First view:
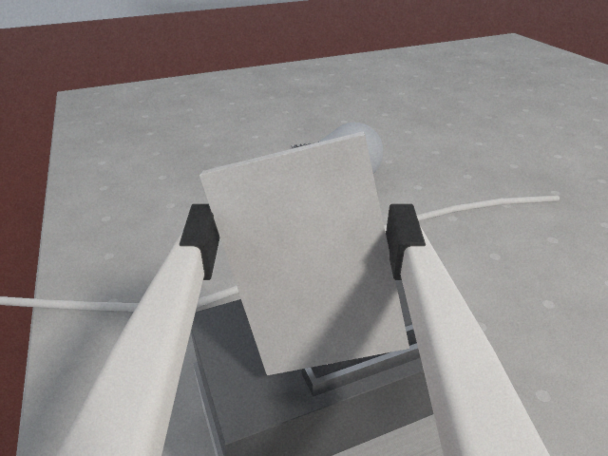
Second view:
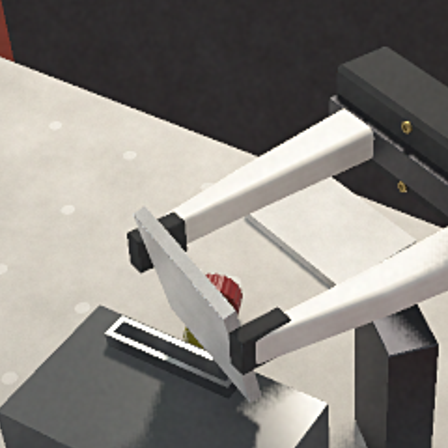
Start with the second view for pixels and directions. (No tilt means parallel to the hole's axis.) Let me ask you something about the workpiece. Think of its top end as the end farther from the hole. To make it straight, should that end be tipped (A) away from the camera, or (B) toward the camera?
A

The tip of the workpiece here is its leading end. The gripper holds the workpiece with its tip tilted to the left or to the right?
The tip is tilted to the right.

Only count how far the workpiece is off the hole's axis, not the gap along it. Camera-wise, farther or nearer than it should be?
Nearer

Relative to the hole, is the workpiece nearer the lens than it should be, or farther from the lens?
Nearer

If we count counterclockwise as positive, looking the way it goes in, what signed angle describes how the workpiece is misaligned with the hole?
-22°

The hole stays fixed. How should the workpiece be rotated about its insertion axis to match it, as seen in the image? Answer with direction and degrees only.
counterclockwise 22 degrees

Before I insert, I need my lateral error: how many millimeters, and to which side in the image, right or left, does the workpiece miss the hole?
16 mm, right

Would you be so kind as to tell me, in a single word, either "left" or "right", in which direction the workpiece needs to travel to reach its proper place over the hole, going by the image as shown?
left

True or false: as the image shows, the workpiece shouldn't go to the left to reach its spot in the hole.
False
